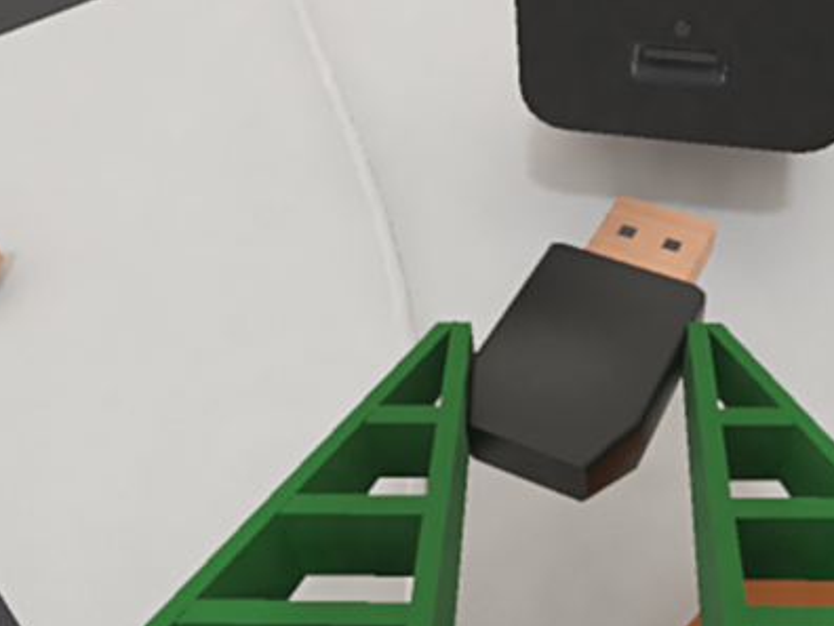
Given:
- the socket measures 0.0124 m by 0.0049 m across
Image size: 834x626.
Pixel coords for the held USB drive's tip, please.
[666, 221]

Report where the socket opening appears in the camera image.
[679, 64]

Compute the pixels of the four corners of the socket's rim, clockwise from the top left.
[634, 43], [727, 52], [723, 84], [632, 76]

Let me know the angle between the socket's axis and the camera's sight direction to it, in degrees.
32°

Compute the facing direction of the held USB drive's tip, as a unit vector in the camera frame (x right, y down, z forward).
[0.43, -0.71, 0.56]

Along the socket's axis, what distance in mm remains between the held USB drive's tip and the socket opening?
30 mm

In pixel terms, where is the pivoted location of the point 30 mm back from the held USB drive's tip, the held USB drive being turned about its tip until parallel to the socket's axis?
[632, 427]

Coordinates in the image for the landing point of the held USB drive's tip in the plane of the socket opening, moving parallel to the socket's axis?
[690, 77]

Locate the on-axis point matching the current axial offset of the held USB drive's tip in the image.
[653, 208]

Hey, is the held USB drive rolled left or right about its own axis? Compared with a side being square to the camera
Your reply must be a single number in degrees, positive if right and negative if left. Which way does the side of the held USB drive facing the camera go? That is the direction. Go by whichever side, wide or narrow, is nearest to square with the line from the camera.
-19

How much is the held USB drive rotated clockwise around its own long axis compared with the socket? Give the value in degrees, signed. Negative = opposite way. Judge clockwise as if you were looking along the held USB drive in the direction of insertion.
0

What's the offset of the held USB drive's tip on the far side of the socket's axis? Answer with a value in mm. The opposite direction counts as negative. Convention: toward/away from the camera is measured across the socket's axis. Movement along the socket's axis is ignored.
2

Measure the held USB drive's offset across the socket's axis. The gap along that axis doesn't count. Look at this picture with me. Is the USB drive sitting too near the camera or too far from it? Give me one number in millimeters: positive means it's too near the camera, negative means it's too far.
-2 mm

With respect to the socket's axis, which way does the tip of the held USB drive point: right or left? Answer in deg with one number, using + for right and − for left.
15

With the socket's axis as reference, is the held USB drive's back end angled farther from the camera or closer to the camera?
farther

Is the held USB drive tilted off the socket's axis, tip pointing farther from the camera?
no
